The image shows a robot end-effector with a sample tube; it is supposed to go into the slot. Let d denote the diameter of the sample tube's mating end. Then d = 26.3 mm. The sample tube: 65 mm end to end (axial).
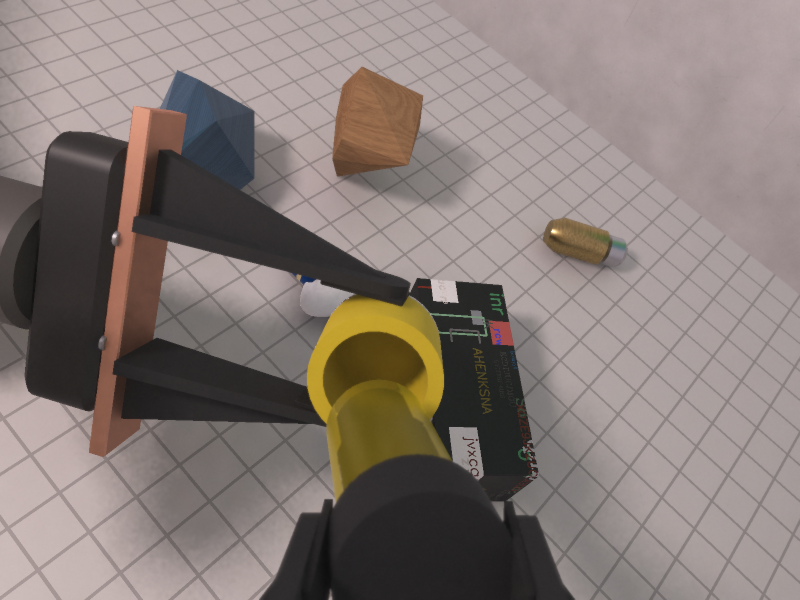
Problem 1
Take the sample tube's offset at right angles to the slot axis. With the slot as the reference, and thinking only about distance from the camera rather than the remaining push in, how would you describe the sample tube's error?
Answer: Further from the camera than the target
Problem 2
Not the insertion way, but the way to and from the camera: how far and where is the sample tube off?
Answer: 6.7 mm too far from the camera
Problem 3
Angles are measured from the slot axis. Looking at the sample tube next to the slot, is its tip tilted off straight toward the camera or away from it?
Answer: Its tip is tilted off away from the camera.
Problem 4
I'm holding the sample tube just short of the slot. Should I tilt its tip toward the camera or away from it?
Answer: Toward the camera.
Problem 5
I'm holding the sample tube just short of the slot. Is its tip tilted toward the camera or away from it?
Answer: Away from the camera.
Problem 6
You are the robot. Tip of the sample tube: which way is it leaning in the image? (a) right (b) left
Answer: b
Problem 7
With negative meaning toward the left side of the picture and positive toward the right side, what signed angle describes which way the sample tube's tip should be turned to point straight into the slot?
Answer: +10.5°
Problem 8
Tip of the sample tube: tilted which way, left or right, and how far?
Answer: 10.5° to the left
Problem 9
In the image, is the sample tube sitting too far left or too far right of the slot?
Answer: Right
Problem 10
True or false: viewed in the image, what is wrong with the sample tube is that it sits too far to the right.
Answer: True
